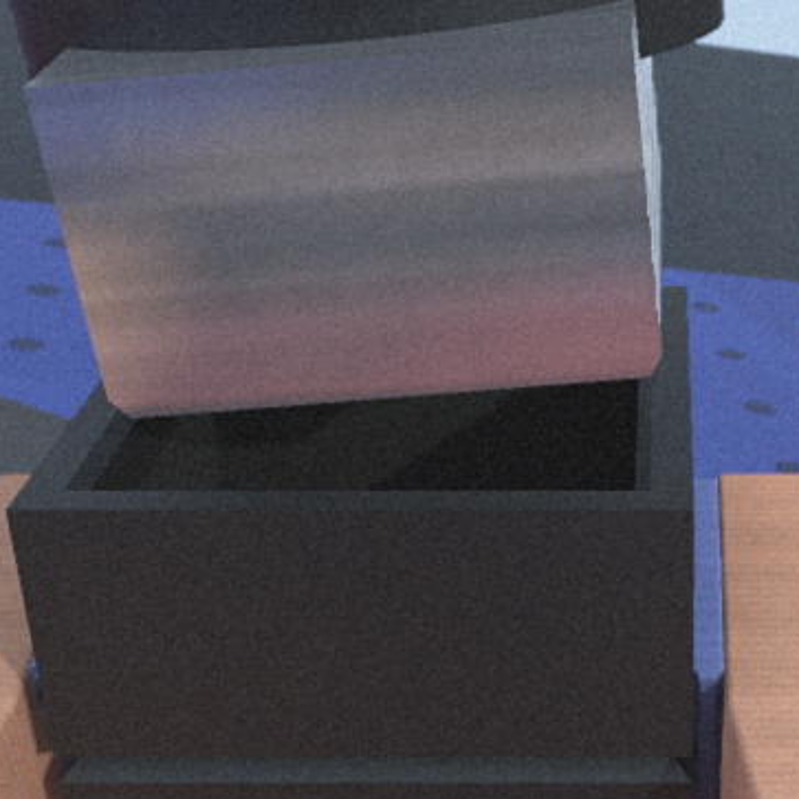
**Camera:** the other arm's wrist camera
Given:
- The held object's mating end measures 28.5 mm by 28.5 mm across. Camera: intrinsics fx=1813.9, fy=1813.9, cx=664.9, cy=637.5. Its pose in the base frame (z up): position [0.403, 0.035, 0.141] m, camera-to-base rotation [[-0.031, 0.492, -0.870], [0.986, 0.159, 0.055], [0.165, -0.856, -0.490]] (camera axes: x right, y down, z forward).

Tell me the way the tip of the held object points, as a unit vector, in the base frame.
[-0.05, 0.25, -0.97]
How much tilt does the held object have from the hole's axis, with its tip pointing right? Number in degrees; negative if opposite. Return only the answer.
5.2
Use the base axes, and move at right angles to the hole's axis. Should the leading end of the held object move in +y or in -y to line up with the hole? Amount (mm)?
-y, 2.2 mm
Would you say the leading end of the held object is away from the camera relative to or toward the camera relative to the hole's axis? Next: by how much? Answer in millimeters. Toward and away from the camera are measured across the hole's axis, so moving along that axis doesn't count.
Toward, 2.4 mm
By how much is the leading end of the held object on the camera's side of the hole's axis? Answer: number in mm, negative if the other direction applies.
2.4
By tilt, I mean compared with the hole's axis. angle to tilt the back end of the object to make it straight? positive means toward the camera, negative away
-1.8°
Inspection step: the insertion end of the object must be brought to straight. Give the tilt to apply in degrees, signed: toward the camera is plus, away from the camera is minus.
1.8°
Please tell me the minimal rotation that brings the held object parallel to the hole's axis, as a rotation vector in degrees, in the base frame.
[-5, -3, 0]
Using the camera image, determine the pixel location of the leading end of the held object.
(419,300)
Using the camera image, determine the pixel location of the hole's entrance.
(394,382)
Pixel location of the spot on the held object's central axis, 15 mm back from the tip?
(375,36)
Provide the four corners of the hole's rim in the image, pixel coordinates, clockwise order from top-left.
(204,301), (641,301), (634,484), (82,484)
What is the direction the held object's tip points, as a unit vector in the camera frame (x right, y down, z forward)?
[0.09, 0.84, 0.53]
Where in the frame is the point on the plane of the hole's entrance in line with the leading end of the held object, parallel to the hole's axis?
(425,395)
